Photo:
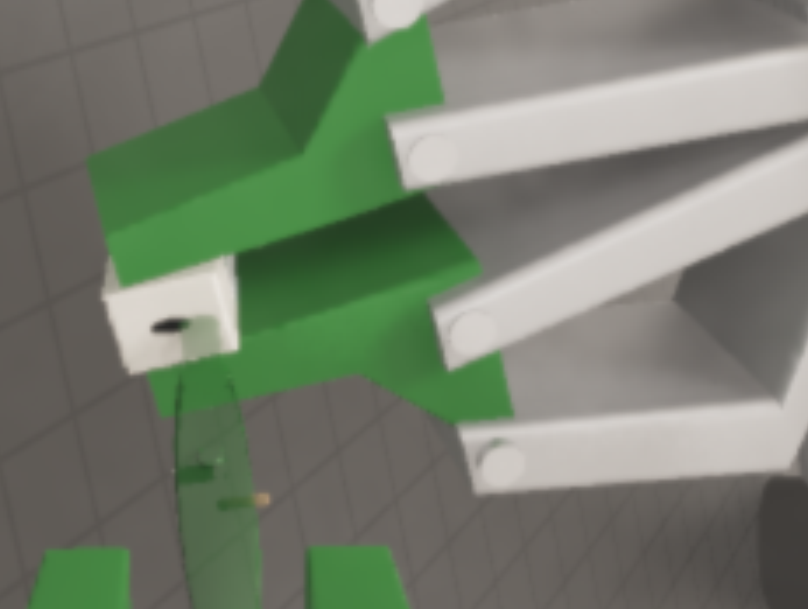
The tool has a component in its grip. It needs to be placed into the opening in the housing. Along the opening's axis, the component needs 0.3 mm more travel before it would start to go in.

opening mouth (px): (170, 325)
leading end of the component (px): (199, 321)
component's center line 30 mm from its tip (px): (222, 571)
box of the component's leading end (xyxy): [179, 314, 218, 327]
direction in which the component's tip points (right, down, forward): [-0.08, -0.49, 0.87]
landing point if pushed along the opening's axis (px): (199, 319)
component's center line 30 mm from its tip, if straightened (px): (196, 519)
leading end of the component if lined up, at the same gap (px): (170, 327)
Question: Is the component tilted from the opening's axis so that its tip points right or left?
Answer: left
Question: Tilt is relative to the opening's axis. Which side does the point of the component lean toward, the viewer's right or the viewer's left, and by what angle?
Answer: The viewer's left, 4°
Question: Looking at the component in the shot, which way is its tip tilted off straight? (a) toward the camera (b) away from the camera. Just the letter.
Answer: a
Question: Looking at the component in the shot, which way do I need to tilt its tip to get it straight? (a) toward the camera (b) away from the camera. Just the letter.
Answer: b
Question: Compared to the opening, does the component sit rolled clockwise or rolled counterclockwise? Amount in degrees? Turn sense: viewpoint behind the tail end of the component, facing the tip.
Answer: clockwise, 8°
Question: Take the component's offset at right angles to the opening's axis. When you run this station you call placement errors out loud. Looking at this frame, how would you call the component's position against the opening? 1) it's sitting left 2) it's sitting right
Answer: 2
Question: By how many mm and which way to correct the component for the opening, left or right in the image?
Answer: 2.6 mm left
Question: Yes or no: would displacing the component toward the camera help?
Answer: No
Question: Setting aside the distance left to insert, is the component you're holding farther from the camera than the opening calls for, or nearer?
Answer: Nearer
